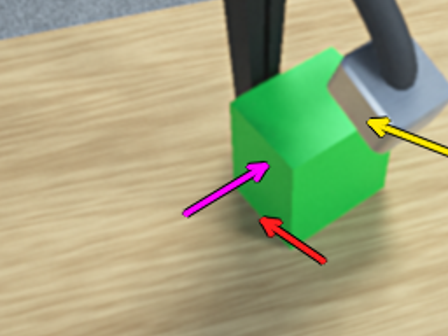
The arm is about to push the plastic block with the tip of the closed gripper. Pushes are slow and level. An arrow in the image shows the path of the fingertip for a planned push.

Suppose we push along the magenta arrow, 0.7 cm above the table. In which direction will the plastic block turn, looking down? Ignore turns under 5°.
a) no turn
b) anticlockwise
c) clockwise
c
